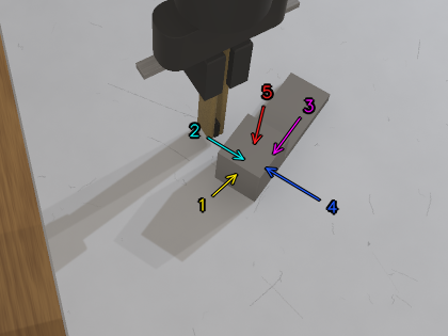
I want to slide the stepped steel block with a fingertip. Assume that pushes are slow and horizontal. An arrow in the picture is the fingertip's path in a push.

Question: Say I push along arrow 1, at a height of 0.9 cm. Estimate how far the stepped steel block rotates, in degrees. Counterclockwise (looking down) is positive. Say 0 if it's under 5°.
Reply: 0
